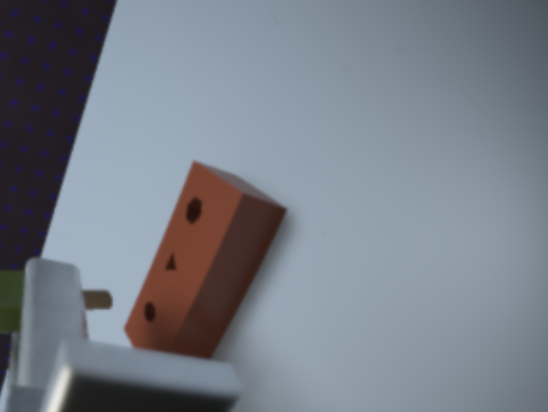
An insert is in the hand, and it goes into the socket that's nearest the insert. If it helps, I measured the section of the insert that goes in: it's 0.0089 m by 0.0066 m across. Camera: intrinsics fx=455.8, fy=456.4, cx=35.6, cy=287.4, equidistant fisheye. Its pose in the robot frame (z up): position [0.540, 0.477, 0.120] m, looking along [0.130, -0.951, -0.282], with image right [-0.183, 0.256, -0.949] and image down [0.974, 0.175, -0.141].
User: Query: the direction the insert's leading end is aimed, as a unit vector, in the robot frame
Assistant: [-0.12, -0.14, -0.98]
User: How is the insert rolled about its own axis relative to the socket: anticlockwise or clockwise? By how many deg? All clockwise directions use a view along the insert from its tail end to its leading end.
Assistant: Unclear from this view: probably between 18° clockwise and 18° anticlockwise. I'd look again from closer, or from another side.
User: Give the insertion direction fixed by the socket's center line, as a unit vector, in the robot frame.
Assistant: [0.00, 0.00, -1.00]
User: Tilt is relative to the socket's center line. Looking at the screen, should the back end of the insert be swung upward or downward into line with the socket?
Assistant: upward
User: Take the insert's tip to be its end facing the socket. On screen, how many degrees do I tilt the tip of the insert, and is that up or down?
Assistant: 8°, down
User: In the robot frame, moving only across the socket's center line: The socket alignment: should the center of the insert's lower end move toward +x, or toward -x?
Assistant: +x
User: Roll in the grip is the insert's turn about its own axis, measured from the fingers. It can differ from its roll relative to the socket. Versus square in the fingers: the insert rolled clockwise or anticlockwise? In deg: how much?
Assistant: Can't tell exactly from this view: somewhere between 30° clockwise and 5° anticlockwise. I'd look again from closer, or from another side.
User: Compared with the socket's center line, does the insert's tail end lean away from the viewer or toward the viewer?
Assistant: Toward
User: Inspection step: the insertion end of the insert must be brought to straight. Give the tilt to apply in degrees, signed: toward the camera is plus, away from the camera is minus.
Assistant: 7°
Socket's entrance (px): (149, 311)
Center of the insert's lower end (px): (107, 299)
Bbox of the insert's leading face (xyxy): [102, 290, 112, 308]
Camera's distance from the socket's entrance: 19.0 cm
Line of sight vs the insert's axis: 58°
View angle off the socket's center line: 59°
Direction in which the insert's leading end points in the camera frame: [0.92, 0.00, 0.39]
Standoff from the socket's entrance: 20 mm
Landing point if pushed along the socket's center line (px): (150, 305)
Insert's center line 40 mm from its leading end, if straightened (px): (9, 285)
